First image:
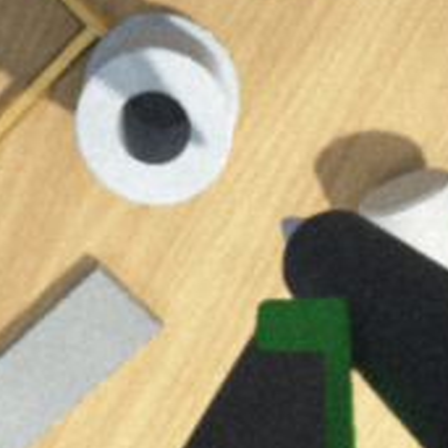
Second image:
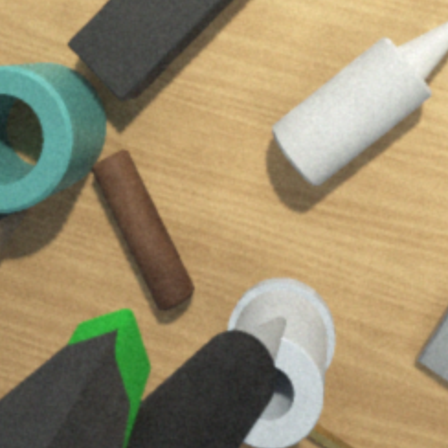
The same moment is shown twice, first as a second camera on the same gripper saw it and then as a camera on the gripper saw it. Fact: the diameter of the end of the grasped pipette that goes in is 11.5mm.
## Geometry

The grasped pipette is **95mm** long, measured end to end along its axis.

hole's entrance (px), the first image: [153, 128]
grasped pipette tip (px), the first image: [287, 223]
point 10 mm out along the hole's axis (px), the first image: [150, 141]
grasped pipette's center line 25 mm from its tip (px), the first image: [322, 253]
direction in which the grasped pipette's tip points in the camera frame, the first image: [-0.22, -0.29, 0.93]
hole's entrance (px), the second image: [267, 392]
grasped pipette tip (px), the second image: [281, 322]
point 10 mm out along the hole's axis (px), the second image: [262, 414]
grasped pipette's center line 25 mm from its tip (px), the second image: [248, 360]
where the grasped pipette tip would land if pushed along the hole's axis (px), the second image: [288, 291]
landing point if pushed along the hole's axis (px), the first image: [280, 192]

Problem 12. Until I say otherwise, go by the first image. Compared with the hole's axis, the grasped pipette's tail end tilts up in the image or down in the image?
up

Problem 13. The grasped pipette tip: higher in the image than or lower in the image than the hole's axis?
lower

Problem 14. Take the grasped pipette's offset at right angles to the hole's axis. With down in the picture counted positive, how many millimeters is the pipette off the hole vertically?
11.6 mm
